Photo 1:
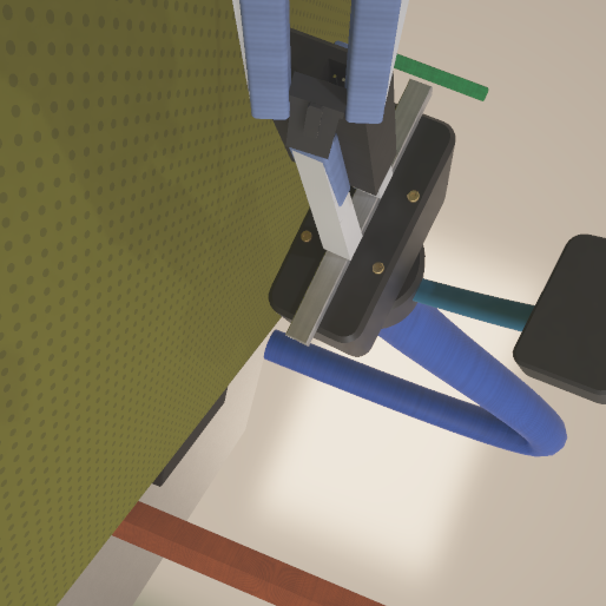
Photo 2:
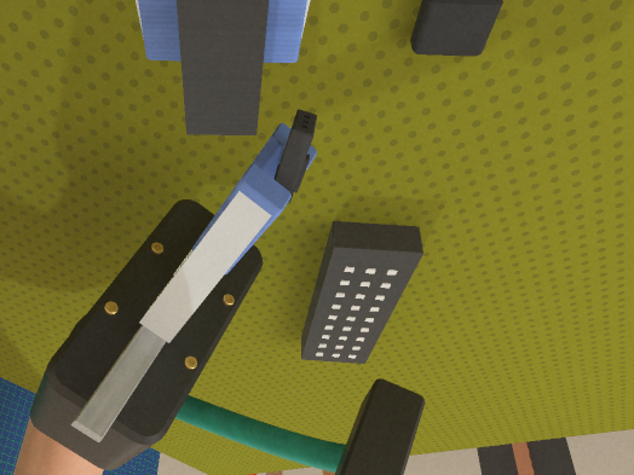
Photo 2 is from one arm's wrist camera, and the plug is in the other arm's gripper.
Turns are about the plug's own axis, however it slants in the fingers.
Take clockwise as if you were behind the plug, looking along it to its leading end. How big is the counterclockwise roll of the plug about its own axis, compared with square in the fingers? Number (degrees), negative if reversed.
-12

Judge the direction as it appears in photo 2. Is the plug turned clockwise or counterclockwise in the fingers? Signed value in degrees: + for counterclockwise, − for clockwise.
12

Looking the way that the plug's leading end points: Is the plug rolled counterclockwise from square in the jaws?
no

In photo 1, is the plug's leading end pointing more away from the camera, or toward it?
away

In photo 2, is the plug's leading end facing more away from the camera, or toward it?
toward
